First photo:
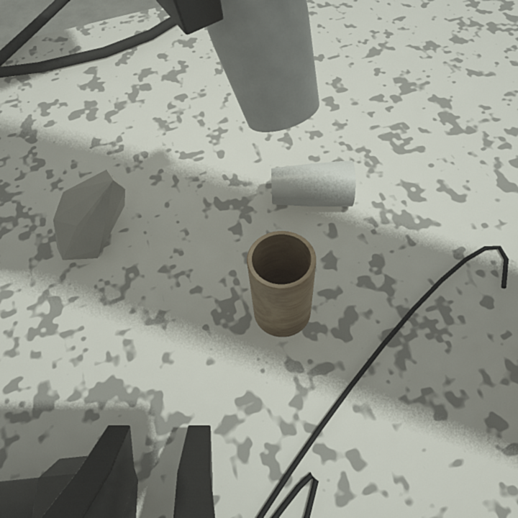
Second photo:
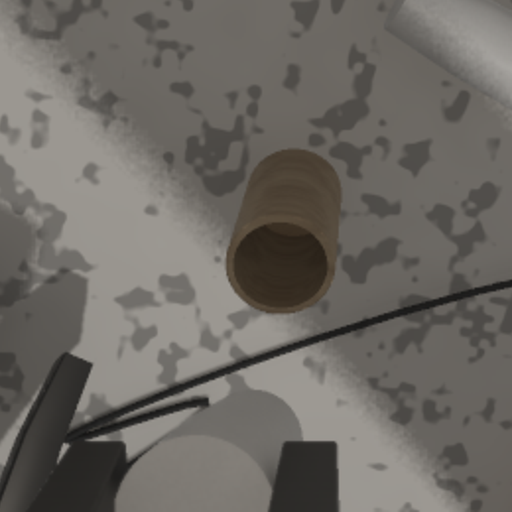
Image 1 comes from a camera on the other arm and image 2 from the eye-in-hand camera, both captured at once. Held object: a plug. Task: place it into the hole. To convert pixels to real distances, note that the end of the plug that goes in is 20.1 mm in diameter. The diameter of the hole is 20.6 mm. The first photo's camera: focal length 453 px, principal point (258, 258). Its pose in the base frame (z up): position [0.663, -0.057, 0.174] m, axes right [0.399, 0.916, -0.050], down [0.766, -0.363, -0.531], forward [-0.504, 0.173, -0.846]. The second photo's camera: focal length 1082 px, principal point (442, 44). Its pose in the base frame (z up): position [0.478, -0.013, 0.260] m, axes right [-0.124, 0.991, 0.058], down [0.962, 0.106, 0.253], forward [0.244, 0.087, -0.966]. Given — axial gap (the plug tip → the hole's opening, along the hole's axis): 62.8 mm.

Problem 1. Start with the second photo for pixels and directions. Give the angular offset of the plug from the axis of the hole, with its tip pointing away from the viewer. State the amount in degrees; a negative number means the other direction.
19
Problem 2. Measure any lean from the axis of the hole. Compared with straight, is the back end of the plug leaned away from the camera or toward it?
Toward the camera
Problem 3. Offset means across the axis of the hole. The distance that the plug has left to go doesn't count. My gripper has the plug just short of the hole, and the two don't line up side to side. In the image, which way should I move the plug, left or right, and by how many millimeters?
Left, 1 mm
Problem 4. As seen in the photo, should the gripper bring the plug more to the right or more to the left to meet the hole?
It should bring it more to the left.
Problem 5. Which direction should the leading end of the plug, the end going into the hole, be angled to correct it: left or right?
left
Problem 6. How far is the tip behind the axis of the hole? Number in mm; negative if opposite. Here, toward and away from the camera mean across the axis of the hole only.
0
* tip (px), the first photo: (283, 112)
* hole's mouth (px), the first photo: (281, 258)
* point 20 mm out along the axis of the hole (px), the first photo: (280, 224)
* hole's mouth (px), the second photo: (280, 265)
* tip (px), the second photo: (251, 442)
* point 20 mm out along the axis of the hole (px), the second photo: (271, 310)
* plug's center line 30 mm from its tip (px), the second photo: (208, 501)
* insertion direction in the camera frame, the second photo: [-0.06, -0.25, 0.97]
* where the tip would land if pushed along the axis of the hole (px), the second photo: (283, 268)
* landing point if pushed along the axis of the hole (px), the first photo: (284, 258)
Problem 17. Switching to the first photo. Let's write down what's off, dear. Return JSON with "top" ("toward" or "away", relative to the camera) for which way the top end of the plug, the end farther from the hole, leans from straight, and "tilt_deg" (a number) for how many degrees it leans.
{"top": "away", "tilt_deg": 15}
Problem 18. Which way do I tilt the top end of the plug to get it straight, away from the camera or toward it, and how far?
Toward the camera, 15 degrees
